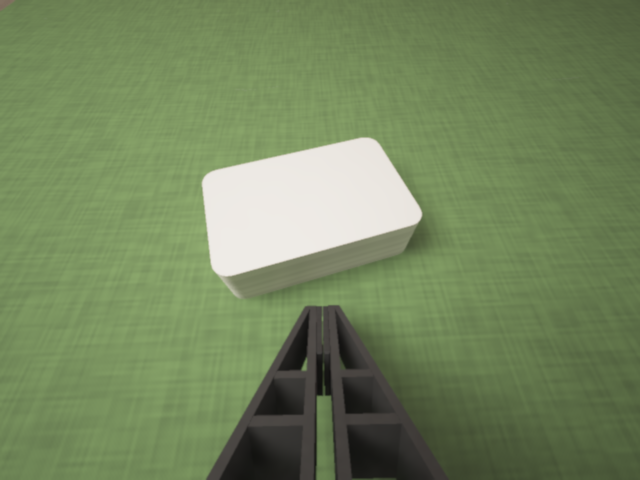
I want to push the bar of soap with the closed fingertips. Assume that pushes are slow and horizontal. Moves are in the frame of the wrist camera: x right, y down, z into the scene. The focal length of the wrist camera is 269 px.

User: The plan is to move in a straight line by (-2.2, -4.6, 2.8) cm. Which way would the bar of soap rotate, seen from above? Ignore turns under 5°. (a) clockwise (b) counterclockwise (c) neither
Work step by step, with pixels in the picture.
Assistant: The push goes from (322, 324) to (273, 201).
In the picture, it goes mostly up.
The center of mass is at (308, 213).
The push's line passes left of the center of mass.
Pushing up, left of the center of mass, turns it clockwise.
Answer: a
